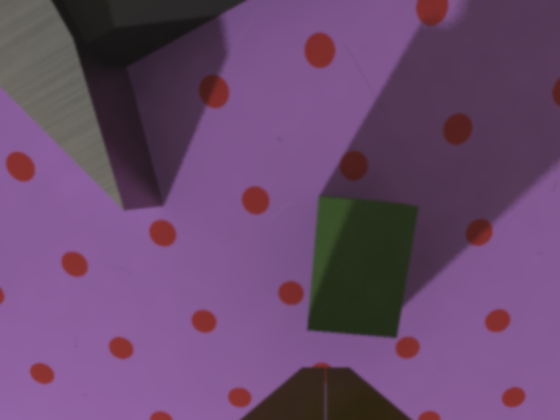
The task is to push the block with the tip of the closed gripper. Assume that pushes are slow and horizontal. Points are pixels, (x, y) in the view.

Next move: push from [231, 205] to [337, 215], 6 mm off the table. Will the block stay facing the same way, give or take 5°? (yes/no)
no

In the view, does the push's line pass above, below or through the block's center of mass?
Above it

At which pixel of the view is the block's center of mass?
[356, 261]

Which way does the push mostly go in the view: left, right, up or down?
right
